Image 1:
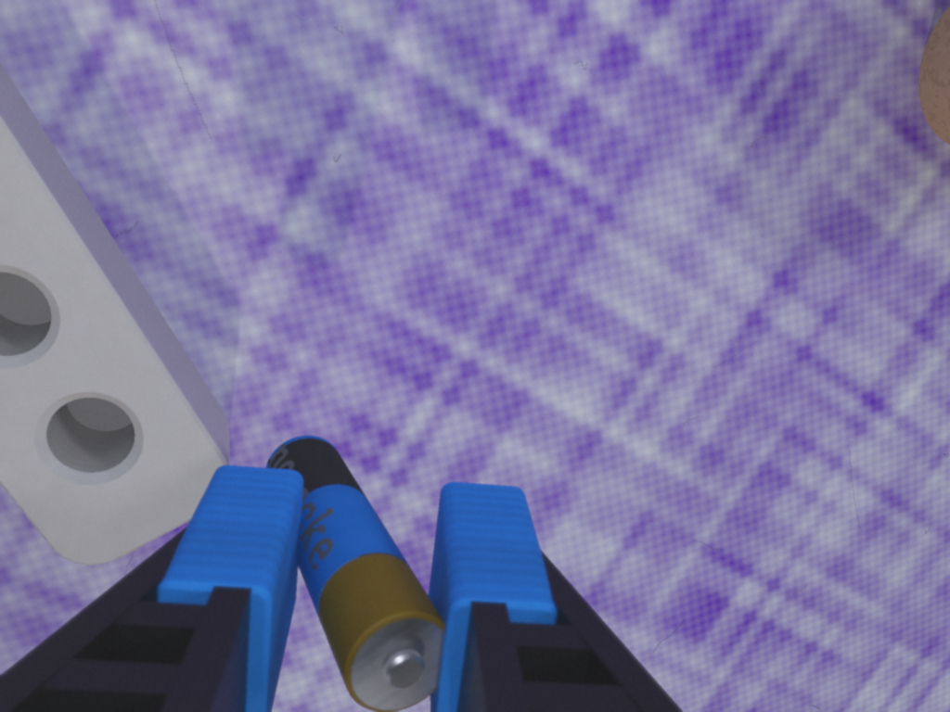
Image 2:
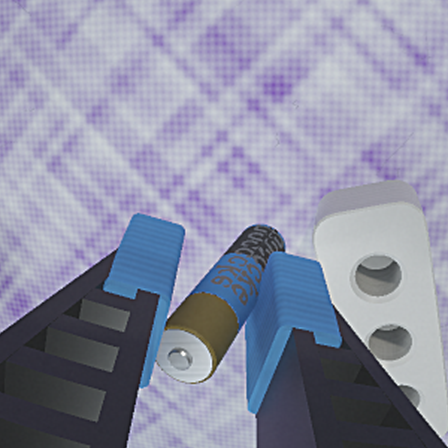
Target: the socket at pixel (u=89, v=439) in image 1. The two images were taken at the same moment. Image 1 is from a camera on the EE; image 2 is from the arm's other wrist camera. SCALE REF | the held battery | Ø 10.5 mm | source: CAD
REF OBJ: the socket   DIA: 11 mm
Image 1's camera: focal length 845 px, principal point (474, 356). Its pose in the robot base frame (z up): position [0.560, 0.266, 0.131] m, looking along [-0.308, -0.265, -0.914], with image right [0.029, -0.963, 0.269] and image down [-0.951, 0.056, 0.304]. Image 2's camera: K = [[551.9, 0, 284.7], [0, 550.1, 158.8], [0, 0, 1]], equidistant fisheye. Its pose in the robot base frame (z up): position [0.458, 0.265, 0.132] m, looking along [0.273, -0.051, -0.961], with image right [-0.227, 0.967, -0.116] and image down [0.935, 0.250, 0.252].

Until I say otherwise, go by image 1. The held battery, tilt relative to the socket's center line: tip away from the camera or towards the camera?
away
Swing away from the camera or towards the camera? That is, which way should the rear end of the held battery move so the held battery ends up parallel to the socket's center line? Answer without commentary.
away
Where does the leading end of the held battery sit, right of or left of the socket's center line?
right
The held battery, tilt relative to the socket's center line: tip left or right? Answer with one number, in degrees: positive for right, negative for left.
-6.7
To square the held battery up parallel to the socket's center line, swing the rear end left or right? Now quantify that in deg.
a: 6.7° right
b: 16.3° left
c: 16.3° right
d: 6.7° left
d
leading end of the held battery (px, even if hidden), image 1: (303, 470)
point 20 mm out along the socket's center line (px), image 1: (63, 509)
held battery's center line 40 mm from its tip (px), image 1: (389, 639)
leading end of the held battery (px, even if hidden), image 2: (262, 245)
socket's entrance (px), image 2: (378, 278)
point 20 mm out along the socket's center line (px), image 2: (382, 323)
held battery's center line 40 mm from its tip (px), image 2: (192, 342)
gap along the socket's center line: 7 mm
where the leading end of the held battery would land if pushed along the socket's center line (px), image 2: (267, 233)
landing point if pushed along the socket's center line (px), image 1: (299, 449)
